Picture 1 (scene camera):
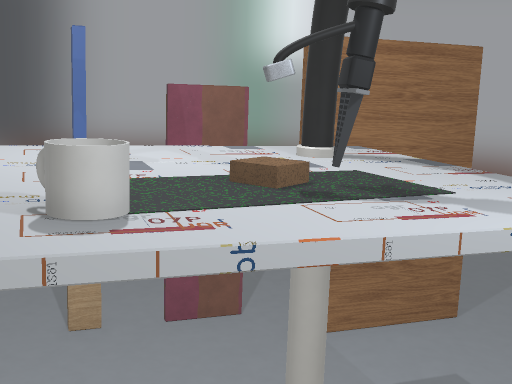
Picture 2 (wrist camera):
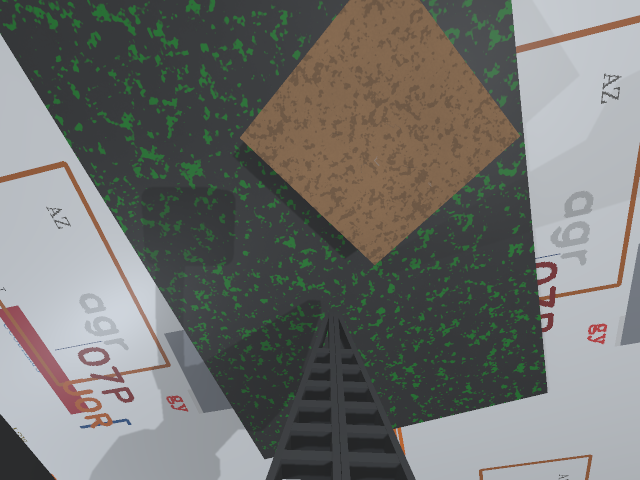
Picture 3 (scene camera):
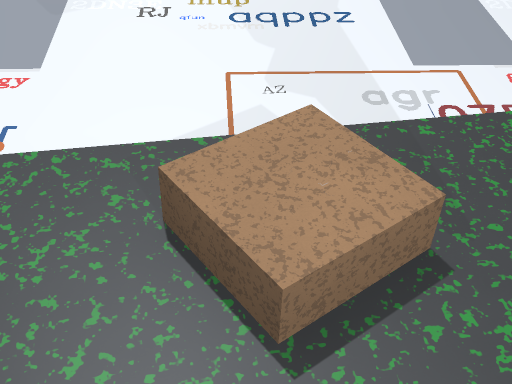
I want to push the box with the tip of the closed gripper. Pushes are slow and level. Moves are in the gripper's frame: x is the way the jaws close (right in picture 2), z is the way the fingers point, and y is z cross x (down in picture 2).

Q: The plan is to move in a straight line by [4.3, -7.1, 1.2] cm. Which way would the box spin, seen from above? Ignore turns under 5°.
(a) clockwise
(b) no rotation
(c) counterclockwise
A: c
